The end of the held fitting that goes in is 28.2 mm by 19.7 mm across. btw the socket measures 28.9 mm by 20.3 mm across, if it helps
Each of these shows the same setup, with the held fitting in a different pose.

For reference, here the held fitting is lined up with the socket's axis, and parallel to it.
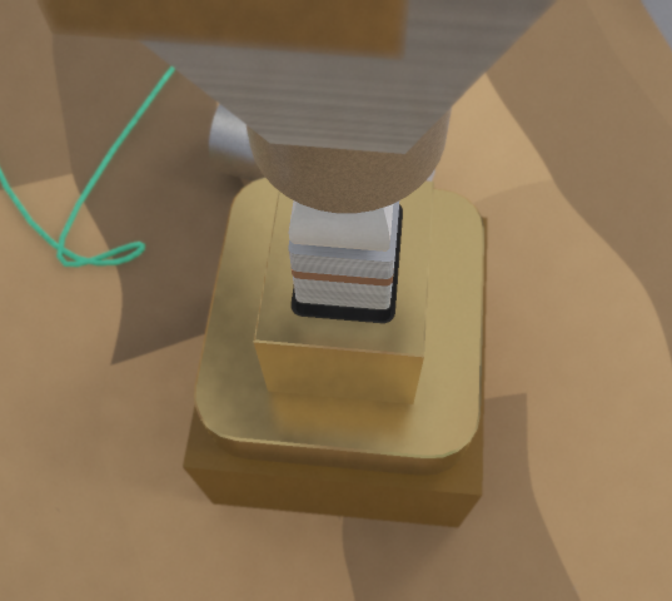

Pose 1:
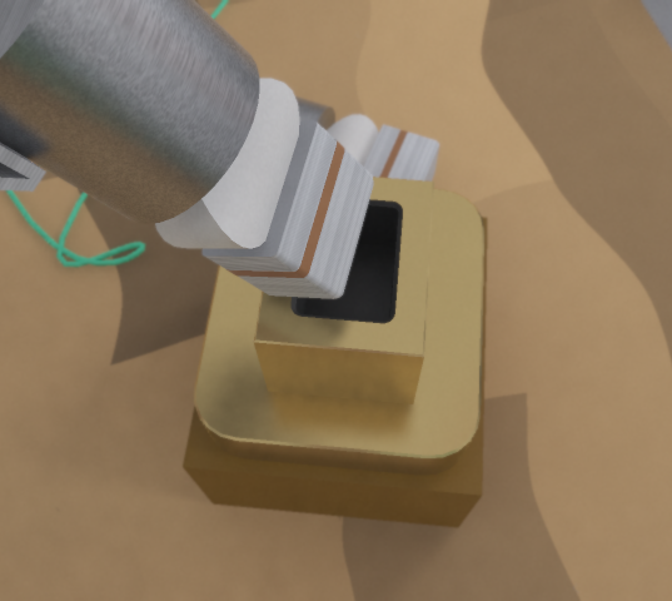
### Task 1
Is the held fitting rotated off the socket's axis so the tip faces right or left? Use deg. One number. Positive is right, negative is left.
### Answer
33
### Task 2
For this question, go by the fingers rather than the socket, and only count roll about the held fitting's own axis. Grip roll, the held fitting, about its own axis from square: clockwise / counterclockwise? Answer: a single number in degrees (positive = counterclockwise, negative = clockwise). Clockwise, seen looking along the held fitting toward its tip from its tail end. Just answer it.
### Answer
22
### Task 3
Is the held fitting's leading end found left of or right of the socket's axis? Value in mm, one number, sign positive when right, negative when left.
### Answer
-5.4

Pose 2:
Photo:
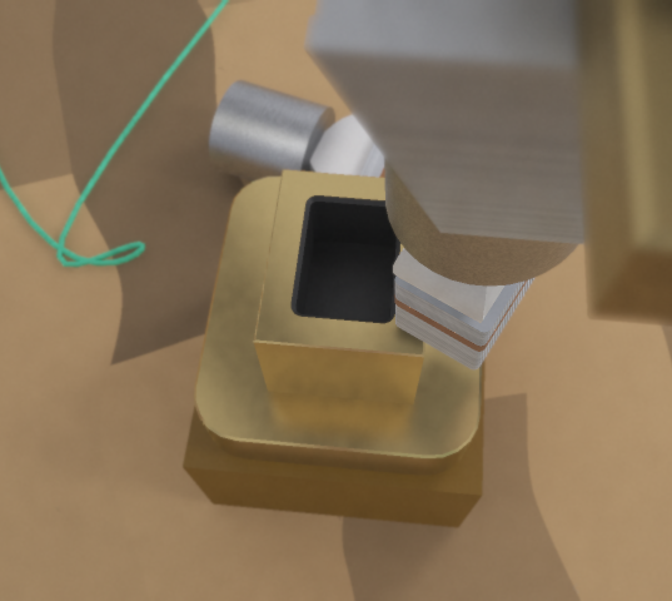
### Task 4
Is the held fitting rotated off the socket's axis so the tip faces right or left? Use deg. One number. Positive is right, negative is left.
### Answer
3
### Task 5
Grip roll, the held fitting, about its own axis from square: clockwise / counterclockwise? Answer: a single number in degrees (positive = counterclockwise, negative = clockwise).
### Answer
-28
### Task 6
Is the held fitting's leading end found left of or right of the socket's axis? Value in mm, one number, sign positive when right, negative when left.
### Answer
26.6

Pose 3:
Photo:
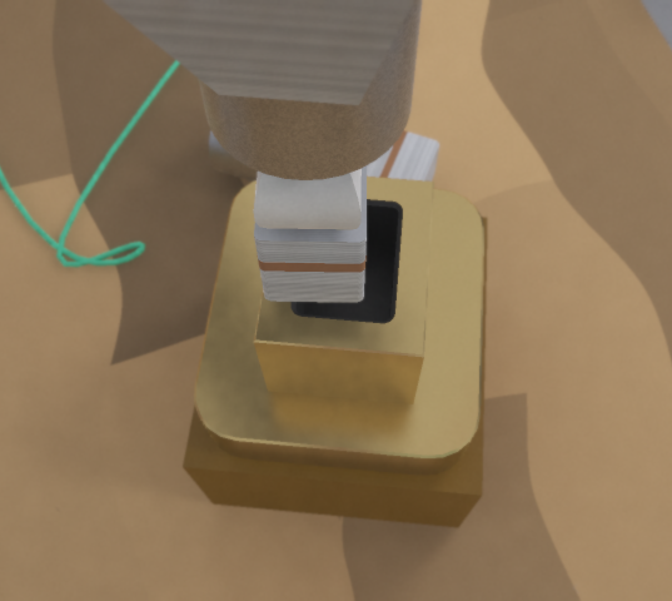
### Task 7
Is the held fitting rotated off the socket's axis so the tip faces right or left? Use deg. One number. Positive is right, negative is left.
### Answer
-1
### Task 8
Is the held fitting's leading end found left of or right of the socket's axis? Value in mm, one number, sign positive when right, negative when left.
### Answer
-6.8

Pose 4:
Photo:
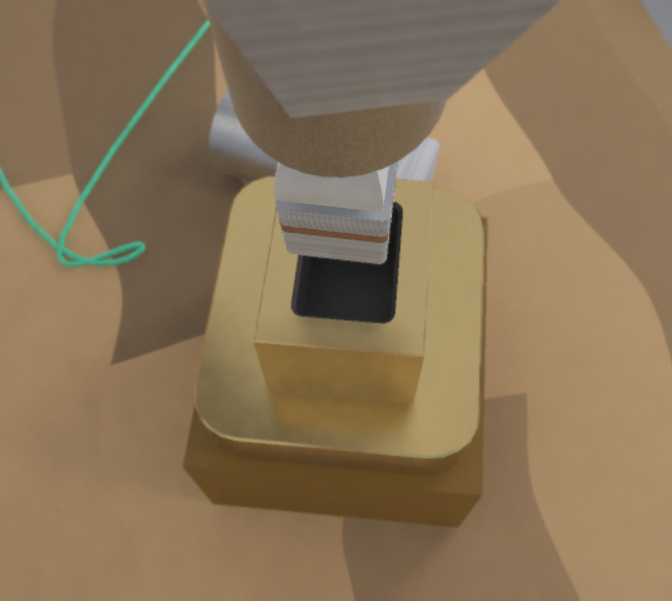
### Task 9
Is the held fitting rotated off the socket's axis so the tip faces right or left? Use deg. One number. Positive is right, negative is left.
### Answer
1
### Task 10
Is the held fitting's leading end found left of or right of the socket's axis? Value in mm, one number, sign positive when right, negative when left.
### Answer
-0.7

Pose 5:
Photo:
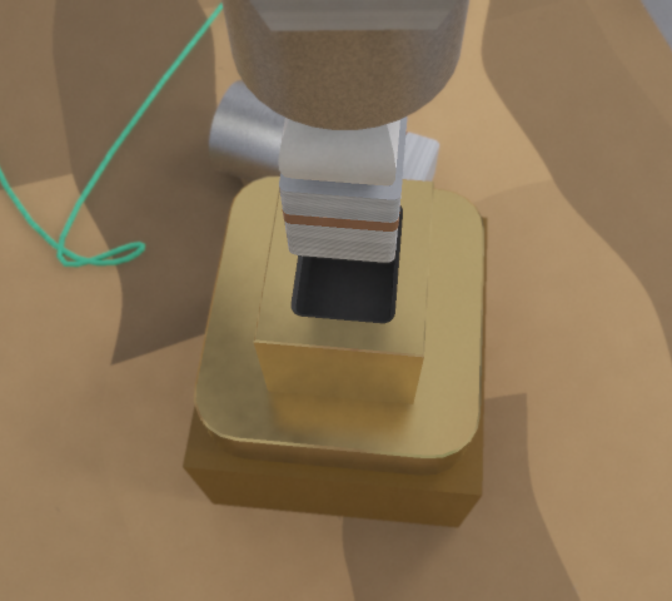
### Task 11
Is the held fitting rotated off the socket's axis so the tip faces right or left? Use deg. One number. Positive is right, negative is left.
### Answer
0
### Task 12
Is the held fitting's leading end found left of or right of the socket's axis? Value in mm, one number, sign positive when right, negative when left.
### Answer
0.0

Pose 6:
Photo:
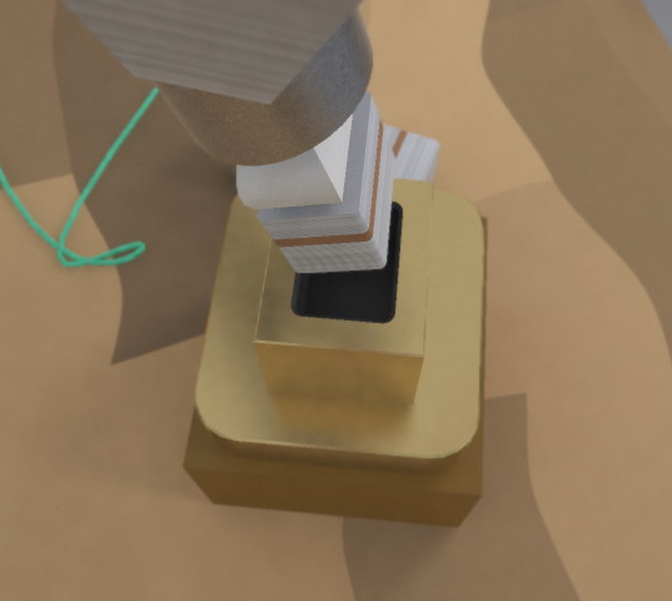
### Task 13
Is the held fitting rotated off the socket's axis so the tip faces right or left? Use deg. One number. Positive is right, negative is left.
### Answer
16
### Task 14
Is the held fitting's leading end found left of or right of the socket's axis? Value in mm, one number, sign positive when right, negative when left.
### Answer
-0.2

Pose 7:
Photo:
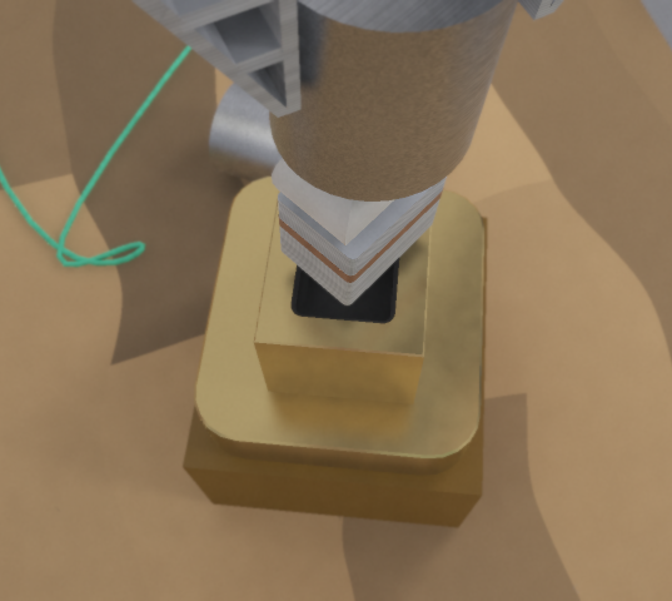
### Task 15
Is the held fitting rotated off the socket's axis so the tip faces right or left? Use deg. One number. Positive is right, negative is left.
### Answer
-3
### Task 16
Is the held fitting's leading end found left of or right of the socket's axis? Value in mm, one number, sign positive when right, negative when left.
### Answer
1.9
